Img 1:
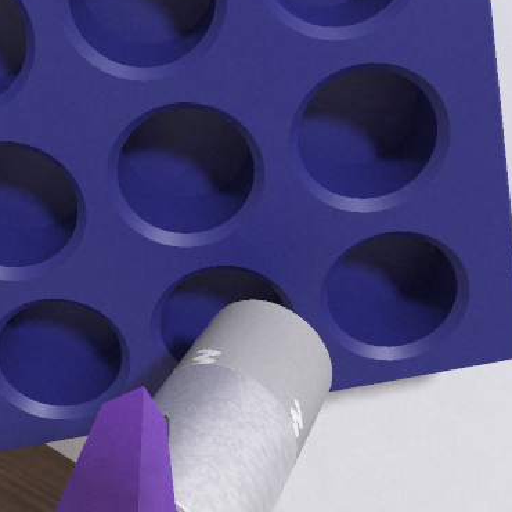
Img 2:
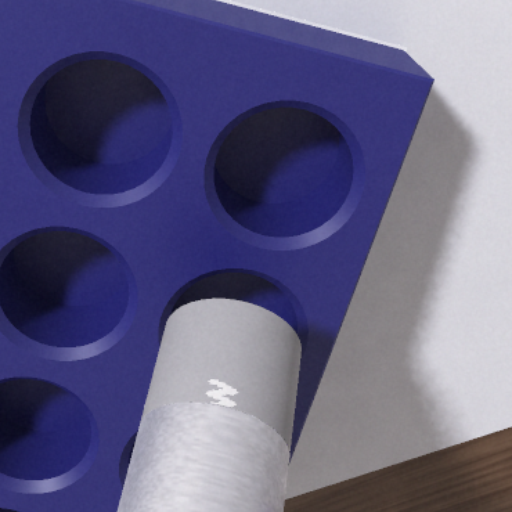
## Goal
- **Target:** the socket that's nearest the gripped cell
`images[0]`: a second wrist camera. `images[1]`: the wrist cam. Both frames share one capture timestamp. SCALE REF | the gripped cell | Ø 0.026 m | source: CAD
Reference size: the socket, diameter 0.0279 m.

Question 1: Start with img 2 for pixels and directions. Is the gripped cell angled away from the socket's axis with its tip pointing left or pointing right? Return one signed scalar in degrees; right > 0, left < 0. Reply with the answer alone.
13
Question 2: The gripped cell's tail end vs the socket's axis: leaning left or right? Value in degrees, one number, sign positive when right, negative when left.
-13
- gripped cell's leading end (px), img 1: (268, 357)
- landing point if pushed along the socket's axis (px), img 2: (229, 295)
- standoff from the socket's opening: 16.7 mm
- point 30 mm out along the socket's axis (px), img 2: (240, 428)
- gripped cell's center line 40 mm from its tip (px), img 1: (177, 506)
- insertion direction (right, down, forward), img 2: [0.00, -0.35, 0.94]
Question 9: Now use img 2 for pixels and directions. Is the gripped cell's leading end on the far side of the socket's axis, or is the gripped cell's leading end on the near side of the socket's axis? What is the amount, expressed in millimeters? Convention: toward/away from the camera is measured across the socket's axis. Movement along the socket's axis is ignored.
near side, 9.6 mm
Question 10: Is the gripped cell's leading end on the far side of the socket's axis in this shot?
no
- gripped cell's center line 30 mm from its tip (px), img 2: (204, 493)
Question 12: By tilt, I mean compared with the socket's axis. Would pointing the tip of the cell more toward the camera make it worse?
Yes
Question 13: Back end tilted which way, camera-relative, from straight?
Away from the camera.
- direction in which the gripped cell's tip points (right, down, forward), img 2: [0.19, -0.67, 0.72]
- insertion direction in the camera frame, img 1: [0.00, -0.35, 0.94]
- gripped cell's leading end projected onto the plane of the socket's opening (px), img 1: (261, 308)
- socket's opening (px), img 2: (233, 335)
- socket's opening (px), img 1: (223, 329)
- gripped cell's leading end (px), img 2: (232, 340)
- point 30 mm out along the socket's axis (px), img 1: (229, 427)
